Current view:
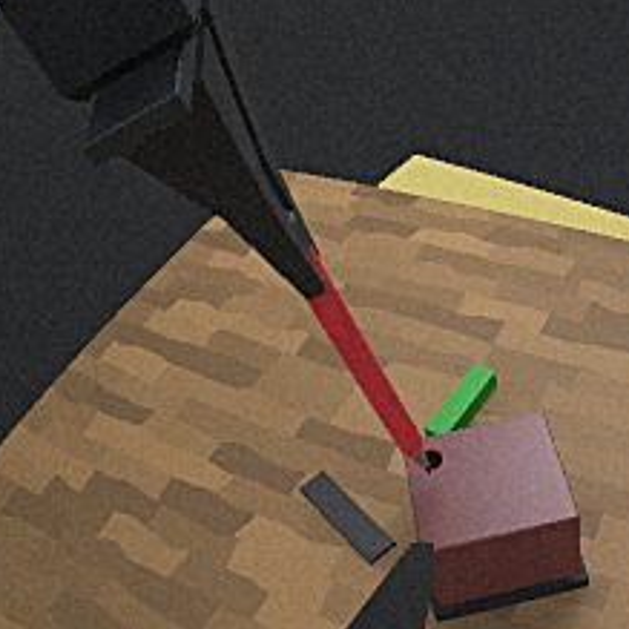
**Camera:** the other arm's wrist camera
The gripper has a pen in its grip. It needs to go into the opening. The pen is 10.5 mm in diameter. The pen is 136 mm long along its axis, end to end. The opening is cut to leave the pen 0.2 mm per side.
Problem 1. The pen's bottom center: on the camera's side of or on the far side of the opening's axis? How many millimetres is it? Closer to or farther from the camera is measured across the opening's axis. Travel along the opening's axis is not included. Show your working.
Bottom at (429, 472), opening at (430, 460)
Gap along the axis ≈ 4.9 mm
Pushed straight in, it lands at (431, 479)
Its miss has a component of 19.2 px towards the camera
Scale that way ≈ 1.88 px/mm
Offset = 19.2 / 1.88 = 10.2 mm
Answer: Camera's side, 10.2 mm
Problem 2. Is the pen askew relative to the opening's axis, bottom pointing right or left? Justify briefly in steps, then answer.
Bottom at (429, 472)
50 mm back along its center line: (383, 398)
If it were straight, that would be at (410, 395)
The difference has a component of 26.8 px left
At about 2.68 px/mm, that's 26.8 / 2.68 = 10.0 mm
Its top leans asin(10.0 / 50) = 12° that way, so its bottom points right
Answer: Right
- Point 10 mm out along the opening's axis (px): (426, 446)
